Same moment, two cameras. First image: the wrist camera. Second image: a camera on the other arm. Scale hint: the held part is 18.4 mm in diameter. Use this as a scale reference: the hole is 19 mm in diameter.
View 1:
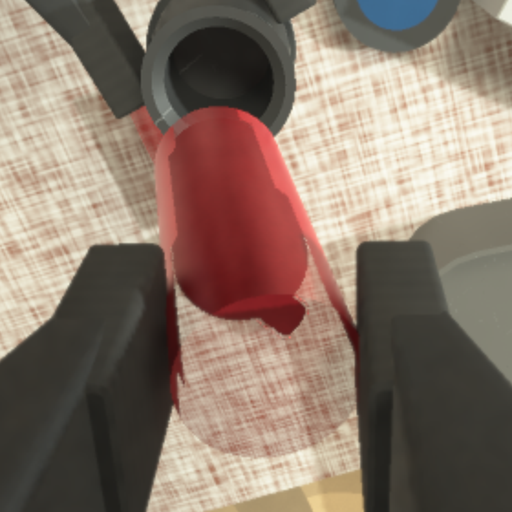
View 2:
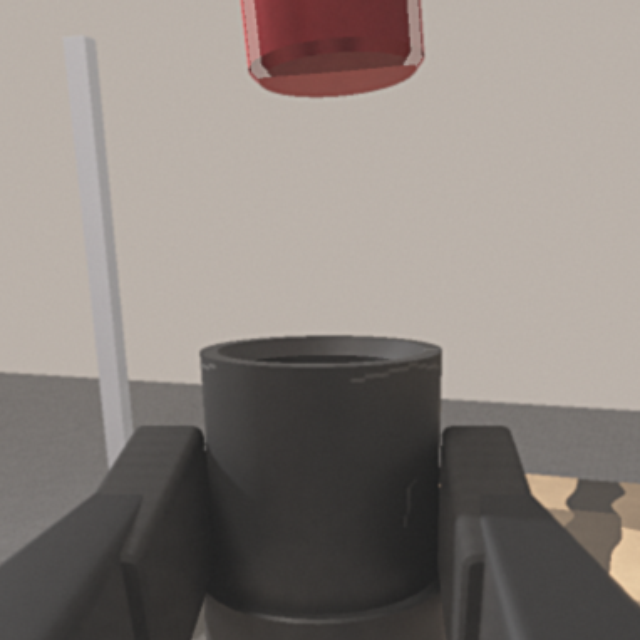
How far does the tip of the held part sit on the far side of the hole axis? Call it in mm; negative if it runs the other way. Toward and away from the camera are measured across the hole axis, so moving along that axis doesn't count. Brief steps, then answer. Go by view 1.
View 1: tip at (218, 165), hole at (219, 85)
View 2: tip at (337, 76), hole at (322, 348)
Let g be the gap along the axis, d the offset away from view 1's camera, and s the offset to the right in view 1
s ≈ 0.8 mm
In view 1 it looks 11.4 mm out along the axis: 0.26 g + 0.96 d - 0.01 s = 11.4
In view 2 it looks 28.0 mm out along the axis: 0.99 g + 0.1 d + 0.08 s = 28.0
Solving: g = 27.8 mm, d = 4.4 mm
So: +4.4
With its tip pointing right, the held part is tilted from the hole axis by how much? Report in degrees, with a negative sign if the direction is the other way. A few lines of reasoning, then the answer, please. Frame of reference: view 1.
Tip at (218, 165)
50 mm back along its center line: (263, 350)
If it were straight, that would be at (206, 346)
The difference has a component of 57.7 px right
At about 10.32 px/mm, that's 57.7 / 10.32 = 5.6 mm
Its rear end leans asin(5.6 / 50) = 6° that way, so its tip points left
So: -6
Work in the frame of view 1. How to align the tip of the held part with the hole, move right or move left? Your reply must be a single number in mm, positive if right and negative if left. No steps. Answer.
-0.8
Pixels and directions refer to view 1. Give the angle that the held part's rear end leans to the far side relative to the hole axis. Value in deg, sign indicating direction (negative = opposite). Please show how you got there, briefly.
Tip at (218, 165)
50 mm back along its center line: (263, 350)
If it were straight, that would be at (206, 346)
The difference has a component of 2.7 px to the far side
At about 8.74 px/mm, that's 2.7 / 8.74 = 0.3 mm
Its rear end leans asin(0.3 / 50) = 0° that way
So: 0
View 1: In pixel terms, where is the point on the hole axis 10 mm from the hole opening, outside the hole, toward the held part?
(217, 101)
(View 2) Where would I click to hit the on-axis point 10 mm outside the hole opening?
(320, 254)
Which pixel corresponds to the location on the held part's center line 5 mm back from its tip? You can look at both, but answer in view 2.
(333, 23)
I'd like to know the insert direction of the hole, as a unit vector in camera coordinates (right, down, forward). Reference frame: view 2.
[0.00, 0.95, 0.30]
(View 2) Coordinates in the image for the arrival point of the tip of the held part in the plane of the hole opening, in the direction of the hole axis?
(341, 344)
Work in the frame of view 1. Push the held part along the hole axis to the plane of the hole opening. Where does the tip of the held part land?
(221, 110)
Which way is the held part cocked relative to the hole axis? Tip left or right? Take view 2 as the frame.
Right
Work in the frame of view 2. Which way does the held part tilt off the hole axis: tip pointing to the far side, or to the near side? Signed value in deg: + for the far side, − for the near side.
-4
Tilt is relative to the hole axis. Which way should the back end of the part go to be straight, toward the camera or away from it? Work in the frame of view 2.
Toward the camera, by 4°.
